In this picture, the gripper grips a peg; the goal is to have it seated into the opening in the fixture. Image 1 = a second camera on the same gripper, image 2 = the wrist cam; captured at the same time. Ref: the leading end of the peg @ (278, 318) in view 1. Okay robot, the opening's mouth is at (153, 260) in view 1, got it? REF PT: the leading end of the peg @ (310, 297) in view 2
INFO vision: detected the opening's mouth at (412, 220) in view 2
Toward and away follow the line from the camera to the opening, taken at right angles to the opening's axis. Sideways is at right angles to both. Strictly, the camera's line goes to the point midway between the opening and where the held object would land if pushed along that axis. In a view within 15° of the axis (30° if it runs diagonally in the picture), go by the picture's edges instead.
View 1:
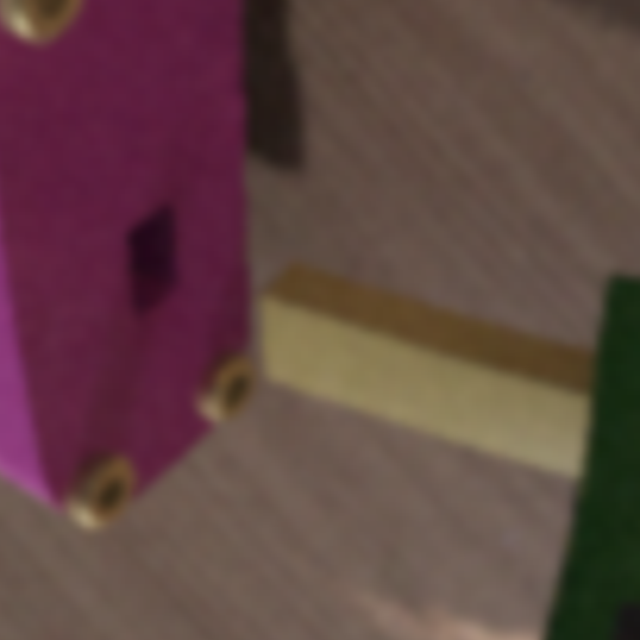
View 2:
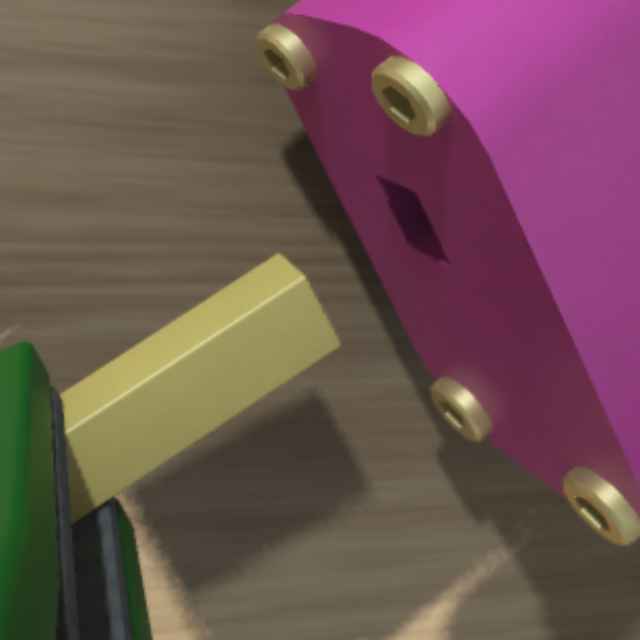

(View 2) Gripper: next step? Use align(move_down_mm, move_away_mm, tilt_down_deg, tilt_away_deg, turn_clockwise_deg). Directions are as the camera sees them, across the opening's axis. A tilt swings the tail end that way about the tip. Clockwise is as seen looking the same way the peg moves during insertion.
align(0.1, -0.2, 4, -6, 0)
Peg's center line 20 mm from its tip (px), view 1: (513, 393)
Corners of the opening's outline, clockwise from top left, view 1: (125, 230), (173, 199), (180, 288), (134, 321)
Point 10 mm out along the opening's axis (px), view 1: (247, 306)
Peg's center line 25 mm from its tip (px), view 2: (89, 442)
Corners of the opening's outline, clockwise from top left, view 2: (373, 173), (415, 191), (452, 268), (409, 246)
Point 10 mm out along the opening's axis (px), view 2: (335, 280)
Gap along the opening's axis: 12.9 mm
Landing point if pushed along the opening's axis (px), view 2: (410, 219)
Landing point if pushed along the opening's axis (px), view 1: (155, 259)

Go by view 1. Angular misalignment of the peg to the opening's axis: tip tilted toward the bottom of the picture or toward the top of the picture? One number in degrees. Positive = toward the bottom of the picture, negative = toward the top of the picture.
5

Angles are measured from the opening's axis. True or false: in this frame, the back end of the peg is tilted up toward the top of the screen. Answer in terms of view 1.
True

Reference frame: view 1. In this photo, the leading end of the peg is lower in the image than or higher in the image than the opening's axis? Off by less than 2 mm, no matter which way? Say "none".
none
